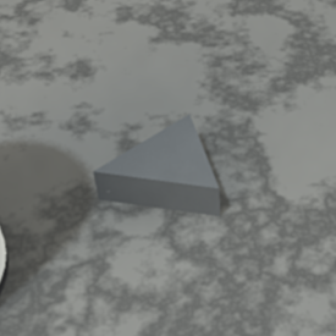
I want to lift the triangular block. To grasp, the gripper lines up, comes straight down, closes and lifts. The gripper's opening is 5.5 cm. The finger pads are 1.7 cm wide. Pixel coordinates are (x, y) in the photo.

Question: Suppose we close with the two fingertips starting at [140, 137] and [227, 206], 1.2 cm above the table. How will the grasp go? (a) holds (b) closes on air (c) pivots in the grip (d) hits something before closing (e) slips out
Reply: a
